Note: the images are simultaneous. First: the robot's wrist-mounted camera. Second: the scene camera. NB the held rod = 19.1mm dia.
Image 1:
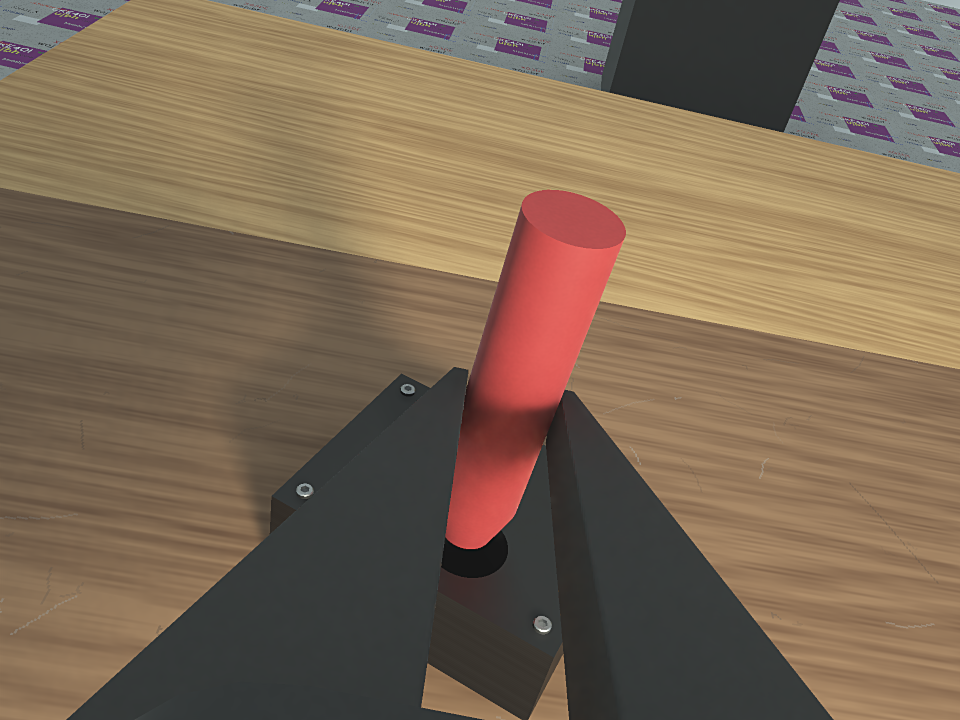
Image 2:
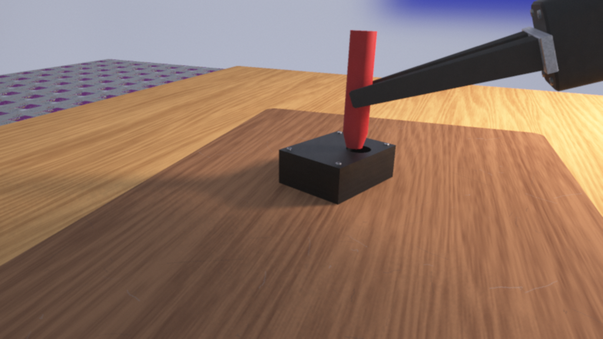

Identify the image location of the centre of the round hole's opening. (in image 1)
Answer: x=467, y=543
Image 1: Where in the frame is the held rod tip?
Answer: x=466, y=527
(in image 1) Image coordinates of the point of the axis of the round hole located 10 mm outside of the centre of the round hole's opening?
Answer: x=475, y=515
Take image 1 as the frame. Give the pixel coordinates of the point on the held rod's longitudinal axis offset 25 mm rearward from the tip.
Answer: x=491, y=455
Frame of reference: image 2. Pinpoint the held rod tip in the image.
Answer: x=354, y=146
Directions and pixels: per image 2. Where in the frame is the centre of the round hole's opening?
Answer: x=358, y=148
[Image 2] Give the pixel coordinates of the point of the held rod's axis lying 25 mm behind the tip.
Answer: x=356, y=114
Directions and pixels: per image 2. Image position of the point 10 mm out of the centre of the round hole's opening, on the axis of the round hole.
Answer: x=359, y=136
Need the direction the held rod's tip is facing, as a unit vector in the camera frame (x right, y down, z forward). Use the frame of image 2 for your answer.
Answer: [-0.04, 0.95, 0.31]
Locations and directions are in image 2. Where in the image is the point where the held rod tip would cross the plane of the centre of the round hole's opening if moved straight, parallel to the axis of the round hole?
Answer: x=353, y=148
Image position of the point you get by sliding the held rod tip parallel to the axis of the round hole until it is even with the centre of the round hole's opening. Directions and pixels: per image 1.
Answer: x=465, y=531
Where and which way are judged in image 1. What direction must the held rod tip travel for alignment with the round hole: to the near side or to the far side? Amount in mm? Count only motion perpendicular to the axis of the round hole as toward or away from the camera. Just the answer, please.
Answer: 3.3 mm to the near side
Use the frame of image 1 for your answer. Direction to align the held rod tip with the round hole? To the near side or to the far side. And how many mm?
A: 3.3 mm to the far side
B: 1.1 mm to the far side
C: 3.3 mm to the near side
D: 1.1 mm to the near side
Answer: C
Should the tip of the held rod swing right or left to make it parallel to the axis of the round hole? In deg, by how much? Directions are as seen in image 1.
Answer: 3 degrees right
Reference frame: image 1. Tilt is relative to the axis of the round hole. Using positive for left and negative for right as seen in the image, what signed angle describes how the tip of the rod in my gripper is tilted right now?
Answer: 3°
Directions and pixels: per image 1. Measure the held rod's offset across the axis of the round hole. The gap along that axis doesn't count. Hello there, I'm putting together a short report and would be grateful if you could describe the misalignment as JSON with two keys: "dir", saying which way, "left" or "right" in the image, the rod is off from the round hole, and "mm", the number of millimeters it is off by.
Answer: {"dir": "left", "mm": 1.3}
